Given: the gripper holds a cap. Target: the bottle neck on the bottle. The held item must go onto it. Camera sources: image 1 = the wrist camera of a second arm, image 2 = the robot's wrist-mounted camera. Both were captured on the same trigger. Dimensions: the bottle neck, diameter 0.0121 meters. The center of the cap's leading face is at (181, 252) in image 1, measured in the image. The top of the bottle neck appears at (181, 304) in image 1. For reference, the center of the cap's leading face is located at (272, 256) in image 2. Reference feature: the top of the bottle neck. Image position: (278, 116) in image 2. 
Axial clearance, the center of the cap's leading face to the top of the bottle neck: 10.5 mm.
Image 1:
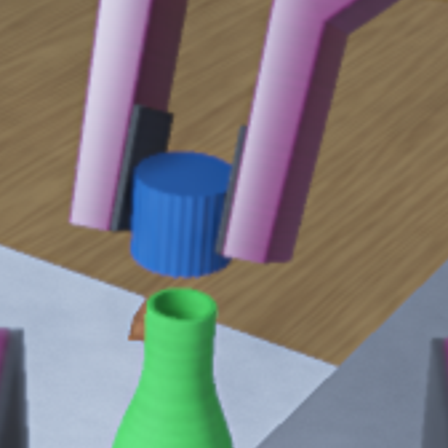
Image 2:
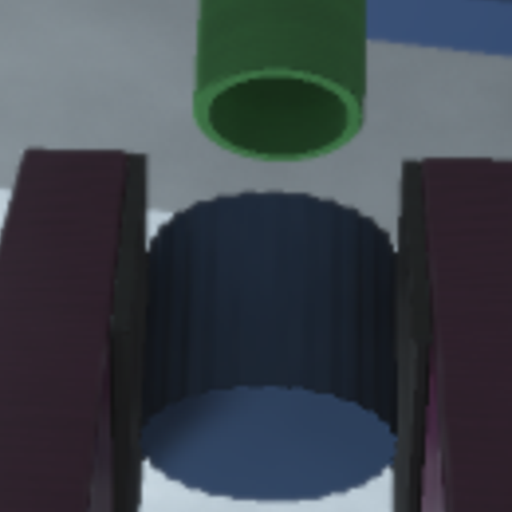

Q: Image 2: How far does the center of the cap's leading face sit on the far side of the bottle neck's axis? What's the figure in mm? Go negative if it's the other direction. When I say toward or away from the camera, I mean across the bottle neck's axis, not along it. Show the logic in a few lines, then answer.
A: Image 2: leading end at (272, 256), bottle neck at (278, 116)
Image 1: leading end at (181, 252), bottle neck at (181, 304)
Let g be the gap along the axis, d the offset away from image 2's camera, and s the offset to the right in image 2
s ≈ -0.1 mm
In image 2 it looks 9.6 mm out along the axis: 0.83 g + 0.56 d = 9.6
In image 1 it looks 8.5 mm out along the axis: 0.87 g - 0.47 d - 0.15 s = 8.5
Solving: g = 10.6 mm, d = 1.5 mm
Answer: +1.5
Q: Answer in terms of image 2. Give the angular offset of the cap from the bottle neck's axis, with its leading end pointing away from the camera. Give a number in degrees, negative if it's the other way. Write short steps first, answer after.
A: Leading end at (272, 256)
10 mm back along its center line: (269, 386)
If it were straight, that would be at (267, 386)
The difference has a component of 0.0 px away from the camera
At about 7.09 px/mm, that's 0.0 / 7.09 = 0.0 mm
Its rear end leans asin(0.0 / 10) = 0° that way
Answer: 0
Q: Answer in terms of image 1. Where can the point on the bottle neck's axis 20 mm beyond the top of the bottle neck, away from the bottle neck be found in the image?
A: (188, 197)
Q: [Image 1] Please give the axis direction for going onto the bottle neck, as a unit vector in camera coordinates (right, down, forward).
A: [-0.04, 0.86, 0.52]
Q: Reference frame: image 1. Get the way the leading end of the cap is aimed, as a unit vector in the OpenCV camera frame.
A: [-0.05, 0.85, 0.52]
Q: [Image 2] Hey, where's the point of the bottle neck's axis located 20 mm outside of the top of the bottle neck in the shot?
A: (270, 368)
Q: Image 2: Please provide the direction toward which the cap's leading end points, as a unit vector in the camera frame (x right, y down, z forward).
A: [0.05, -0.84, 0.53]
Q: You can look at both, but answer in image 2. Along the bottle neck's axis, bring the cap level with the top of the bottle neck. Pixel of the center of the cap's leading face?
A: (276, 128)
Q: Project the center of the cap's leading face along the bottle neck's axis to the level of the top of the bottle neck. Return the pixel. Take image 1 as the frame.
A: (178, 308)
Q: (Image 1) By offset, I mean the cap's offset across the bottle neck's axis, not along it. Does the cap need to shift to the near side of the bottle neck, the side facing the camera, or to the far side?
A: far
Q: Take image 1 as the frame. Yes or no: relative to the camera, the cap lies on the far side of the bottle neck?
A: No
